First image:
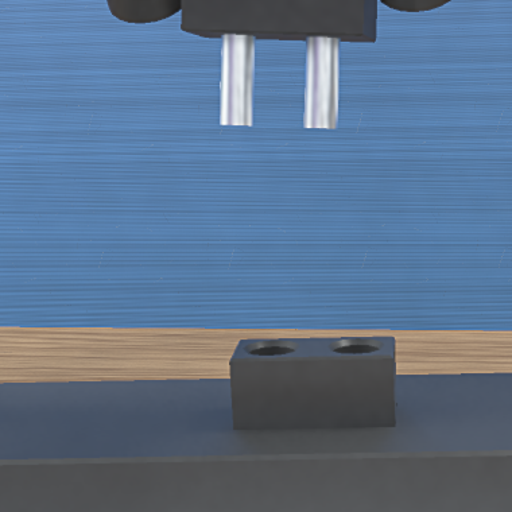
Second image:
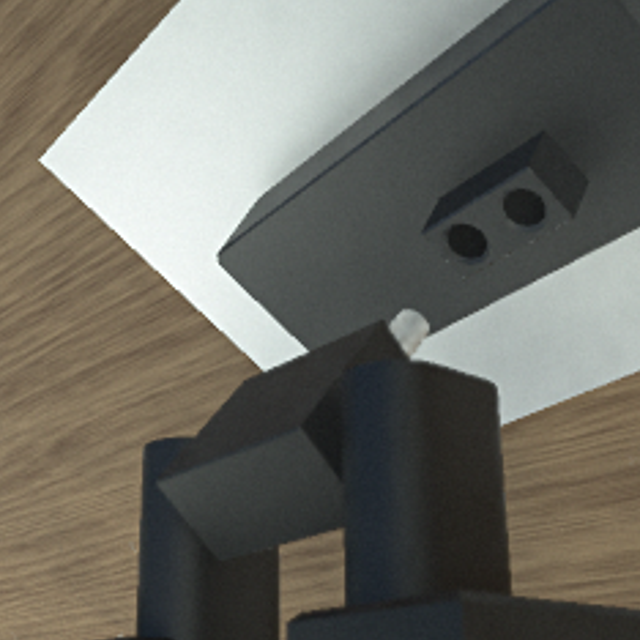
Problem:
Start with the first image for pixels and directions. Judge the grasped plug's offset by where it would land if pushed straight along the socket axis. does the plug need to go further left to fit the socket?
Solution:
no
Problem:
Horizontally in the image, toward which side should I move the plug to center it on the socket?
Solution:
The right.
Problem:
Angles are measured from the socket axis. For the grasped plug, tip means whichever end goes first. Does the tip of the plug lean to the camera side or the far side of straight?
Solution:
It leans to the camera side, by 8°.
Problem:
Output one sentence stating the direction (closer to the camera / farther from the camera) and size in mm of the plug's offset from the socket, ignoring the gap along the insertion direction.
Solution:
The plug is 6.6 mm farther from the camera.
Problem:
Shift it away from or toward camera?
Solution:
Toward
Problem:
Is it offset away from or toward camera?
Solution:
Away
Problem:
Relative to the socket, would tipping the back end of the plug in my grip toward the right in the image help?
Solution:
No
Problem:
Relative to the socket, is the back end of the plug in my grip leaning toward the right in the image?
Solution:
Yes
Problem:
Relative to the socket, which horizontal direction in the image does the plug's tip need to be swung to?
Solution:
Right
